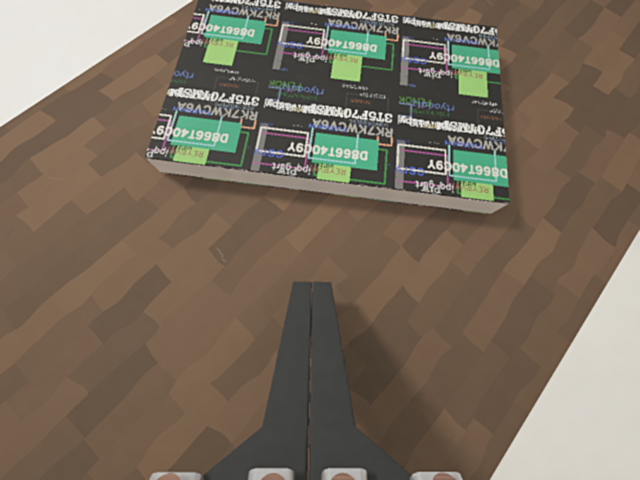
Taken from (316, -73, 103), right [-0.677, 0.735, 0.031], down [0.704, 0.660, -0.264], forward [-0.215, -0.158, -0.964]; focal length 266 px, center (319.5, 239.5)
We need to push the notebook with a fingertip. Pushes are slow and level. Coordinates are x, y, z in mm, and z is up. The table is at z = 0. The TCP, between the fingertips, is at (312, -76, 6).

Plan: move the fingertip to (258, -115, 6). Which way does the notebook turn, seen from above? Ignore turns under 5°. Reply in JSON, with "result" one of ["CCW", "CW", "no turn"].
{"result": "no turn"}

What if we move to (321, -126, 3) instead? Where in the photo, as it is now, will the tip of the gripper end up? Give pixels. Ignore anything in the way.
(202, 228)

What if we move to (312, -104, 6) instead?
(259, 247)

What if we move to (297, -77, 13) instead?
(339, 264)

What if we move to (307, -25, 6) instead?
(435, 394)

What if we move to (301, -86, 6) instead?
(313, 259)
